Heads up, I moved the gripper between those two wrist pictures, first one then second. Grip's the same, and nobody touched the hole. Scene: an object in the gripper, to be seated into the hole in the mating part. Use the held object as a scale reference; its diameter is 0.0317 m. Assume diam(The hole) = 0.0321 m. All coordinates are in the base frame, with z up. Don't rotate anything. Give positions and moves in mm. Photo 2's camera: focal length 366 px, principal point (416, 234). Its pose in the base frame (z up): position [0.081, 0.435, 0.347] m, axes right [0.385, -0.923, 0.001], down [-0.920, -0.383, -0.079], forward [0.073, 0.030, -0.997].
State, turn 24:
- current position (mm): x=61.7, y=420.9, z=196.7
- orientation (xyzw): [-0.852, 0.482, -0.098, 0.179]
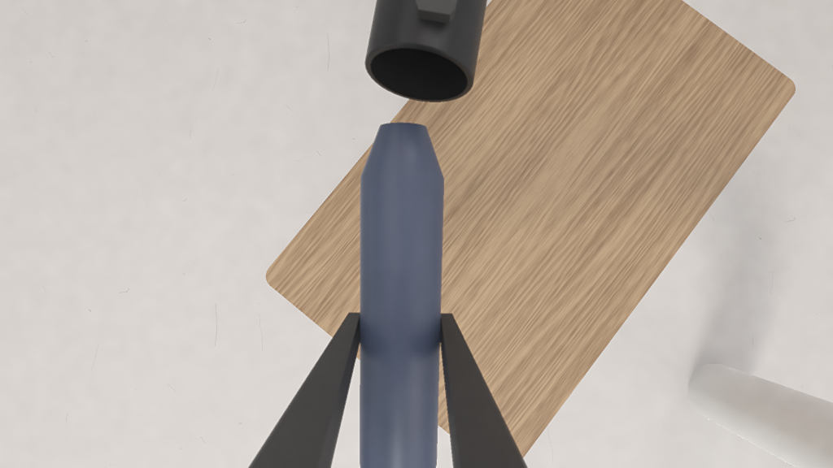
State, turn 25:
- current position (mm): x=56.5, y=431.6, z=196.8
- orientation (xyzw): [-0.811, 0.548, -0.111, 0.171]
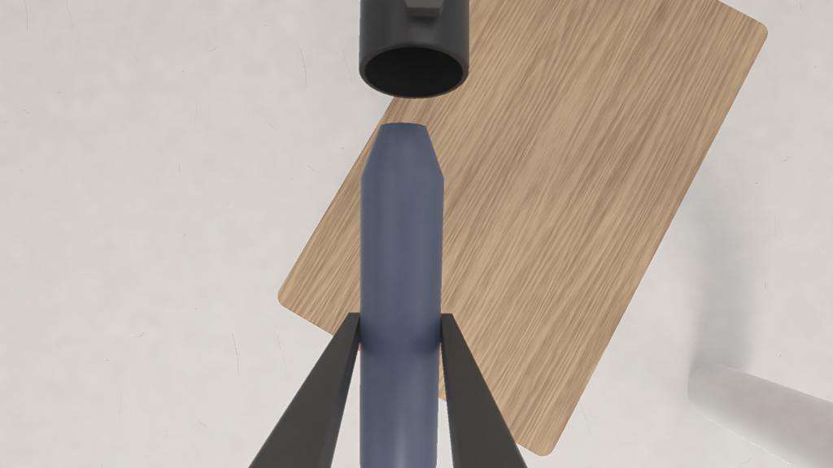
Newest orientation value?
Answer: [-0.811, 0.548, -0.111, 0.171]
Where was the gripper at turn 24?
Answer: x=61.7, y=420.9, z=196.7
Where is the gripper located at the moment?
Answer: x=56.5, y=431.6, z=196.8
